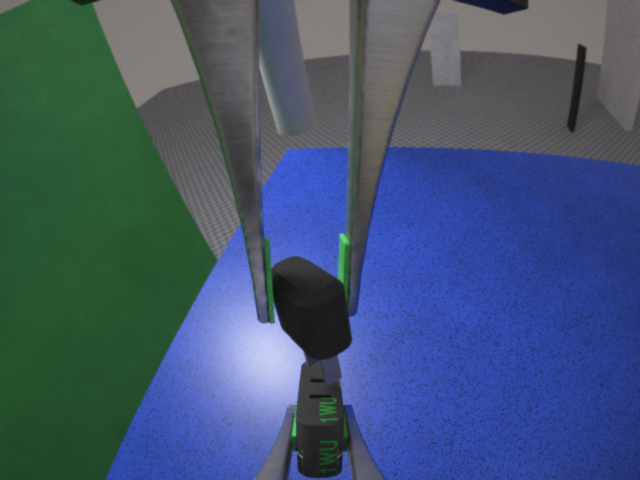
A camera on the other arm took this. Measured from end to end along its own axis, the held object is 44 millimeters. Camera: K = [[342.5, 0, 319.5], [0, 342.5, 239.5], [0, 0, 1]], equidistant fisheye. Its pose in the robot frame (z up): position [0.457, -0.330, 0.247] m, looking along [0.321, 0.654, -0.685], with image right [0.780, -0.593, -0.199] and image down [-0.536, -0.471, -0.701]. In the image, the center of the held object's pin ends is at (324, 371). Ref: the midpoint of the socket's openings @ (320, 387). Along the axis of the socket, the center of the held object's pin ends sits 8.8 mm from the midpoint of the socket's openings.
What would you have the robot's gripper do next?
Tilt the held object's back end 9° right and 20° to the far side, pivoting on its tip. Roll it 31° clockwise, as seen from its back end. Move the held object 1 mm left and 3 mm to the far side. Then slide it straight in.
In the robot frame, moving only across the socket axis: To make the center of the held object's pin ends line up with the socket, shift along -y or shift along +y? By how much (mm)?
3 mm +y
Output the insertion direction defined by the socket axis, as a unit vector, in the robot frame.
[-0.50, -0.41, -0.76]
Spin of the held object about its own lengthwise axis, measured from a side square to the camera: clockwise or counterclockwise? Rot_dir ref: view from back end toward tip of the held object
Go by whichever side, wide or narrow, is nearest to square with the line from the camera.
counterclockwise
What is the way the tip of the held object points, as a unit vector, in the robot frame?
[-0.21, -0.24, -0.95]
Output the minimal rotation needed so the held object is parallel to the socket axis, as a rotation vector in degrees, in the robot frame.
[-12, 19, -2]
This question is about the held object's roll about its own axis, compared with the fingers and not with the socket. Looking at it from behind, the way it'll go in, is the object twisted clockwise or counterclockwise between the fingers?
counterclockwise
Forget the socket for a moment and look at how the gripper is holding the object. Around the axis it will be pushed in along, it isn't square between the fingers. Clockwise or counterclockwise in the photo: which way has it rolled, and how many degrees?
counterclockwise, 24 degrees
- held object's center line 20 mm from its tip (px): (314, 332)
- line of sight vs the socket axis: 60°
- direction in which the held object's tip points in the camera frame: [0.17, 0.89, 0.42]
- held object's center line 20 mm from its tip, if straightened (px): (324, 321)
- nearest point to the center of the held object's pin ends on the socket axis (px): (320, 368)
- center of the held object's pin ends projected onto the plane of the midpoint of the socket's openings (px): (324, 391)
